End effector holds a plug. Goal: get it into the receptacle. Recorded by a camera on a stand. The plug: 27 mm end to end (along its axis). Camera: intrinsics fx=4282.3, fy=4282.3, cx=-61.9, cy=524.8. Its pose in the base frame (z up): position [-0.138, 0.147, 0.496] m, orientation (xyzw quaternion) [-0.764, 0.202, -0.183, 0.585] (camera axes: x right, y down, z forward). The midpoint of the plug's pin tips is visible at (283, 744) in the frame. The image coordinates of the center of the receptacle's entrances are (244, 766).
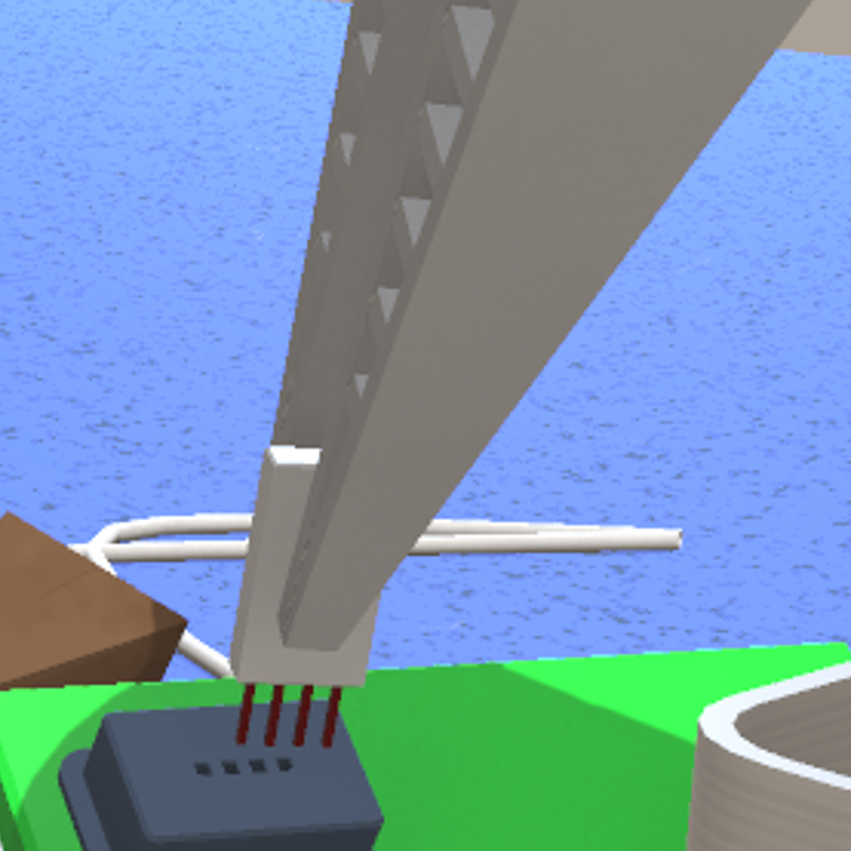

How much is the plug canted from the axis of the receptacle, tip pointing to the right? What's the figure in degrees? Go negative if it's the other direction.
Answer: 11
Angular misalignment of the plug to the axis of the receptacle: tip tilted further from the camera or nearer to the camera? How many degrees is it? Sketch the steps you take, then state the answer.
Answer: Tip at (283, 744)
10 mm back along its center line: (301, 641)
If it were straight, that would be at (315, 667)
The difference has a component of 24.0 px further from the camera
At about 8.24 px/mm, that's 24.0 / 8.24 = 2.9 mm
Its back end leans asin(2.9 / 10) = 17° that way, so its tip points nearer to the camera
Answer: 17° nearer
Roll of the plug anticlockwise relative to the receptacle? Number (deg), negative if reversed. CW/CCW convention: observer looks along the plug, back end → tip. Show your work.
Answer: Across its tip, its midline runs from (236, 743) to (330, 745)
Matched to the receptacle, that would run from (238, 747) to (327, 742)
So it's rolled about 9° clockwise
Answer: -9
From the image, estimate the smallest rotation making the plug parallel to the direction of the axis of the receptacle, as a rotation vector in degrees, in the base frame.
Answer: [20, -5, 0]
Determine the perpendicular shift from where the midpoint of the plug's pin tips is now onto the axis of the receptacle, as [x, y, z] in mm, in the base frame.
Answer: [-2.7, 0.7, 0.1]
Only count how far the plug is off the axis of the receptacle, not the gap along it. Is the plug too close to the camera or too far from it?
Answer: Too far
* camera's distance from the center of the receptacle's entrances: 36.9 cm
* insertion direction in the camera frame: [-0.21, 0.69, 0.70]
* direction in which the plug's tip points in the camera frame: [-0.12, 0.90, 0.43]
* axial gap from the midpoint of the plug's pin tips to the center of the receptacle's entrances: 2.8 mm
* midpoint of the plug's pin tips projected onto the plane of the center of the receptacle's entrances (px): (274, 765)
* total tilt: 20°
